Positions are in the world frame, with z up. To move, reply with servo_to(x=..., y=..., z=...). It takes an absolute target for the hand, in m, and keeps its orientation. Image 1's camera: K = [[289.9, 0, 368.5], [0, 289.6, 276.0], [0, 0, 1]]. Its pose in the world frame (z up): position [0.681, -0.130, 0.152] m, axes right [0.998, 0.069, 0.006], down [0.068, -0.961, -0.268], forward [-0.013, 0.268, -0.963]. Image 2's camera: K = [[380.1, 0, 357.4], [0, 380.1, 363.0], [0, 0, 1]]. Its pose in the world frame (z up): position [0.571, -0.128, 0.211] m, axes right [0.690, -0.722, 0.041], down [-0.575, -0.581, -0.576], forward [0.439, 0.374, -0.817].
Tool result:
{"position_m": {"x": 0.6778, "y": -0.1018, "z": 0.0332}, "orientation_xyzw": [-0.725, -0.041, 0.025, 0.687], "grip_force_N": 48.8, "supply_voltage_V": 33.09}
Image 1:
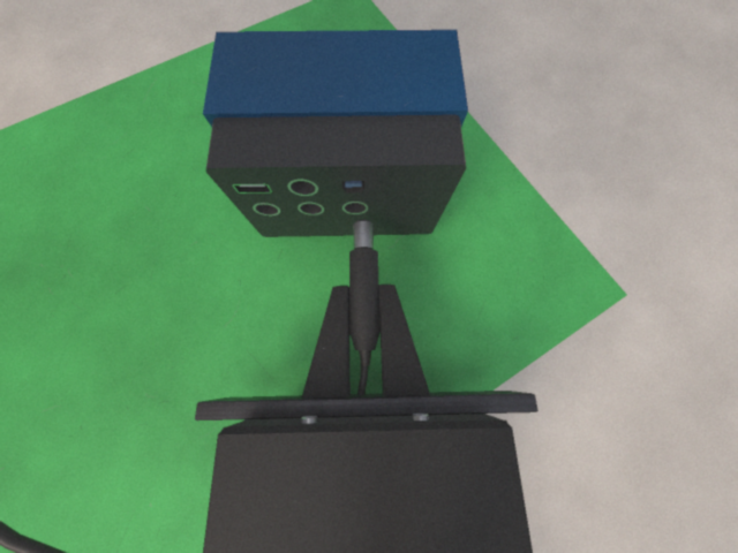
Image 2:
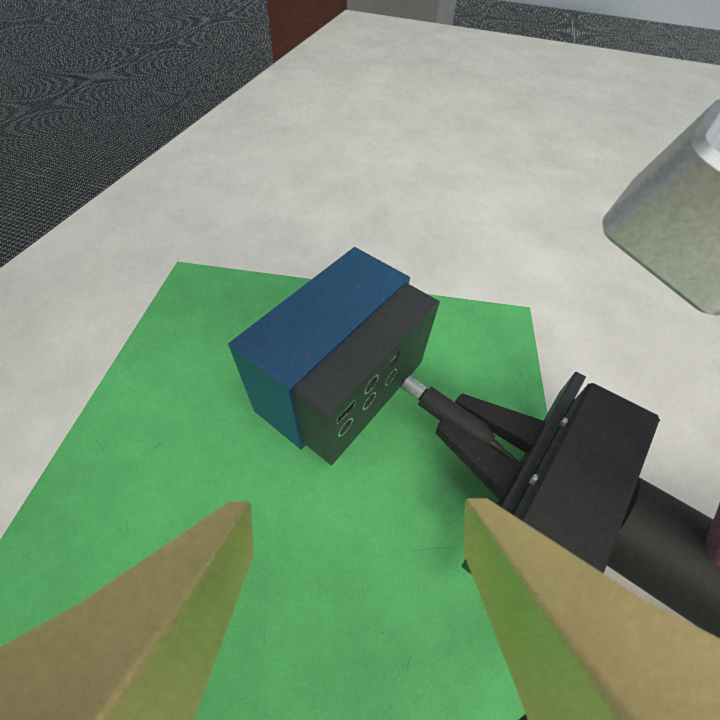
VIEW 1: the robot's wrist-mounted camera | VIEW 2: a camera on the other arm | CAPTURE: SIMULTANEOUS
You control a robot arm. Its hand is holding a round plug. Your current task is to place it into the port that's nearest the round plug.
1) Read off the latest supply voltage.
33.09 V

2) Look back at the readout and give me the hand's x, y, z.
{"x": 0.6778, "y": -0.1018, "z": 0.0332}
